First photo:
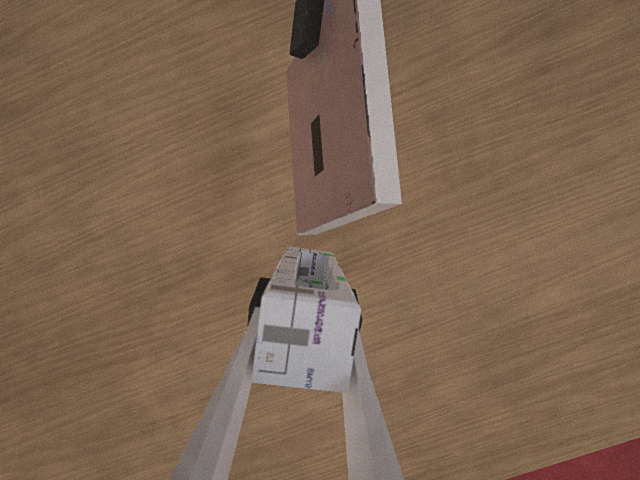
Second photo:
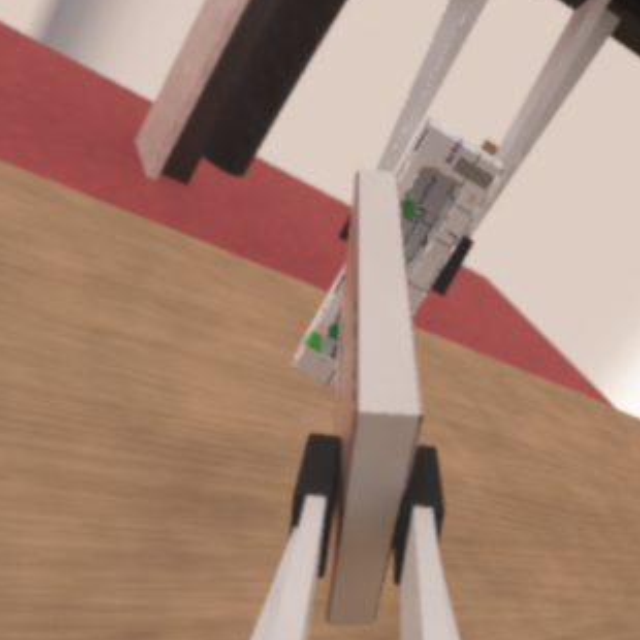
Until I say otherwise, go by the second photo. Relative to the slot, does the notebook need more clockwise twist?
Yes.
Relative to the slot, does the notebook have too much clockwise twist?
No.
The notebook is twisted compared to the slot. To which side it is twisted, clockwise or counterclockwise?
Counterclockwise
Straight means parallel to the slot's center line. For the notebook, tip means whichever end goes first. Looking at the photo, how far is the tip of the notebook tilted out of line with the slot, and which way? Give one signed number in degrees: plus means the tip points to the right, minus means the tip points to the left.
-6°
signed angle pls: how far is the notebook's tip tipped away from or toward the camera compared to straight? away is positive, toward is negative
-16°
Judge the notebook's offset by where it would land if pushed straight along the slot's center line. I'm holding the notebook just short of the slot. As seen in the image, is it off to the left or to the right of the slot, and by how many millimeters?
To the left, 7.6 mm
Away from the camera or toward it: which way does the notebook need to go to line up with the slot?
away
